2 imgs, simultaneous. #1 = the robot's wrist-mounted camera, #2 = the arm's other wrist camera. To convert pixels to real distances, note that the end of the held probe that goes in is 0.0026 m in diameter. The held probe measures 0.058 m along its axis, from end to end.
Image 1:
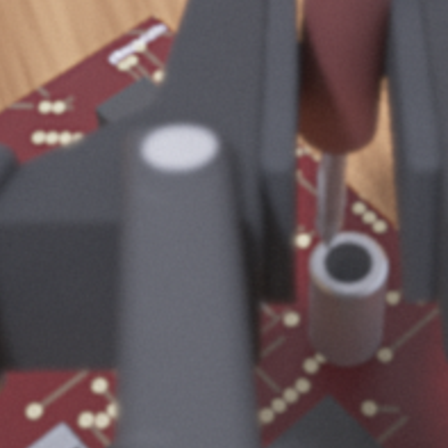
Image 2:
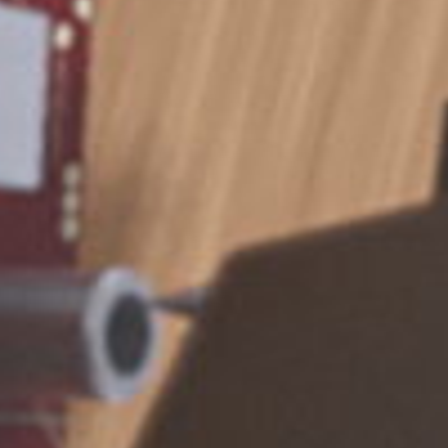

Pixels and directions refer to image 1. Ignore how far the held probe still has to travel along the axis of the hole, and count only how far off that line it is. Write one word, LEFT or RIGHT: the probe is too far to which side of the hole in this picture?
LEFT
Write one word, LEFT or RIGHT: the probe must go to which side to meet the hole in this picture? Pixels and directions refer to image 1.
RIGHT
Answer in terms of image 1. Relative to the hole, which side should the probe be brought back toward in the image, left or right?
Right
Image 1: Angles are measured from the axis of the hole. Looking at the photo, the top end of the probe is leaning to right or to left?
right
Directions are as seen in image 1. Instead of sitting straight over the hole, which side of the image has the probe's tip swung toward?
Left
